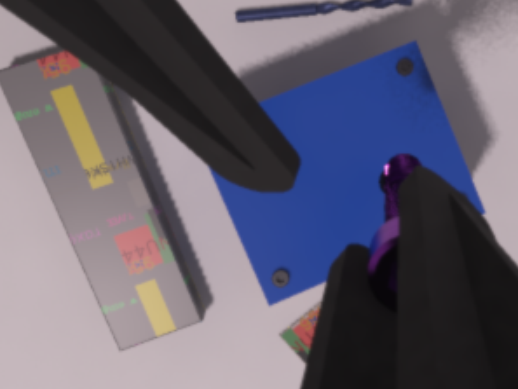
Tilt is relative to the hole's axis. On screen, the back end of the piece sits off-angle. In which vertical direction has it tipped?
Down

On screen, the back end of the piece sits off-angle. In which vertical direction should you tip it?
Up

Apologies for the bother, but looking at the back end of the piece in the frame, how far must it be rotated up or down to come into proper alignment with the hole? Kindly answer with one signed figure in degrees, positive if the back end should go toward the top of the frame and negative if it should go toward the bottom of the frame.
+17°

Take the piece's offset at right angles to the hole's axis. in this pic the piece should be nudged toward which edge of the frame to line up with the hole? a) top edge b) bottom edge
b

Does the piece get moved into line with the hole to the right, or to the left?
right

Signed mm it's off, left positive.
3 mm
